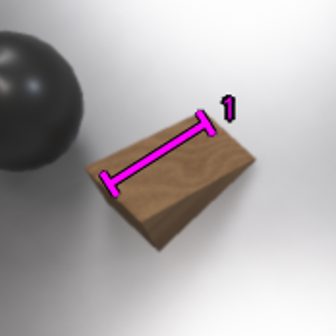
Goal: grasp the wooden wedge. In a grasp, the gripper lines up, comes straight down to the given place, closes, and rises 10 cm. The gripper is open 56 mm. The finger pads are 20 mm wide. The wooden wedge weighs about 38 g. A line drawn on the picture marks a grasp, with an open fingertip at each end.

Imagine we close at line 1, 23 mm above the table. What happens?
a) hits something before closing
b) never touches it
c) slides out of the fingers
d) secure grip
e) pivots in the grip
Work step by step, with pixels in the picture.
Open fingertips: (109, 184) and (205, 123)
Way in: a finger hits the wooden wedge at (108, 185).
Answer: a
